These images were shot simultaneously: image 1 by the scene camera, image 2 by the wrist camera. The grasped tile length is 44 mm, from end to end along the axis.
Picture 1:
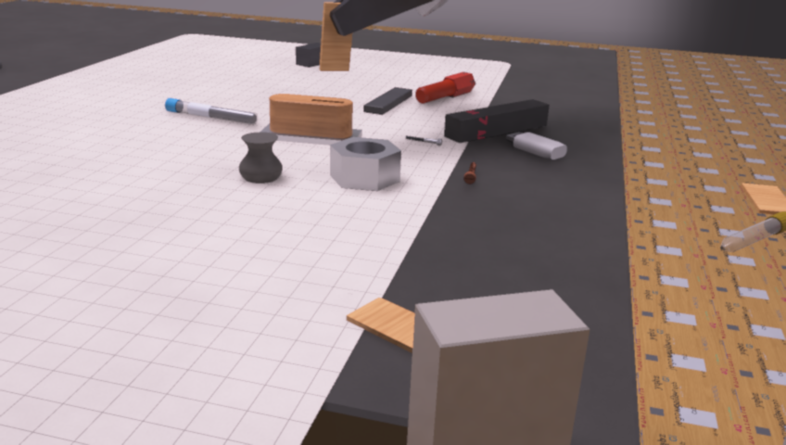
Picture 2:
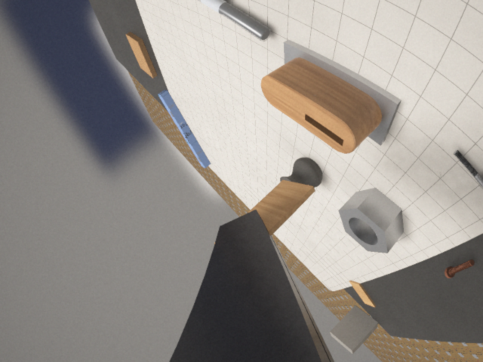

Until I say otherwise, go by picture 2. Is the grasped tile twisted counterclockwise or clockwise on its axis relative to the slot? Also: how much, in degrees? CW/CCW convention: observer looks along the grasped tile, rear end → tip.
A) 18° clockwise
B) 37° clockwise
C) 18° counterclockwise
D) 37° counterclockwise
D
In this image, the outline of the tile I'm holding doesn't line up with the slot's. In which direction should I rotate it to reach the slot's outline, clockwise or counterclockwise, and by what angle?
Clockwise, 37°.
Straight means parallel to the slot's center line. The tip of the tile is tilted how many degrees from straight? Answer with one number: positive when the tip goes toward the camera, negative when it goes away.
-3°
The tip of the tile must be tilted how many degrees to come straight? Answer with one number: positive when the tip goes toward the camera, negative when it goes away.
+3°
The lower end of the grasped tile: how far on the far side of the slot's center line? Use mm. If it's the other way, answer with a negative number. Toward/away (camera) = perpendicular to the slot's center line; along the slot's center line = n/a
+8
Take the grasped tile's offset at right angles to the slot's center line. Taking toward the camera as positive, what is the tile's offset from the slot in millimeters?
-8 mm
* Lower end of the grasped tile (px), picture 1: [334, 70]
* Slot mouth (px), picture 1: [327, 101]
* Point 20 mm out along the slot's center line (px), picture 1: [327, 72]
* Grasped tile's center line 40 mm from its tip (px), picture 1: [338, 9]
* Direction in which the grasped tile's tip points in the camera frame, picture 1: [-0.10, 0.92, 0.38]
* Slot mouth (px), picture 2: [323, 129]
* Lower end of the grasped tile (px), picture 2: [298, 184]
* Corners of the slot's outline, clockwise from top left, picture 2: [305, 113], [343, 140], [342, 146], [304, 119]
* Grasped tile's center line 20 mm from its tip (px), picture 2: [267, 214]
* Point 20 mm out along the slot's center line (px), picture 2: [294, 154]
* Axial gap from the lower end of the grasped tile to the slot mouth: 25 mm
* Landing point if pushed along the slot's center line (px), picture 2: [332, 153]
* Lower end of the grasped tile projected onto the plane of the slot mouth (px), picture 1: [334, 106]
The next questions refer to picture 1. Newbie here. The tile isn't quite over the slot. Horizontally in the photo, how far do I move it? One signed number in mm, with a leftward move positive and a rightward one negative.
+4 mm
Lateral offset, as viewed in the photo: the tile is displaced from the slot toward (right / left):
Right
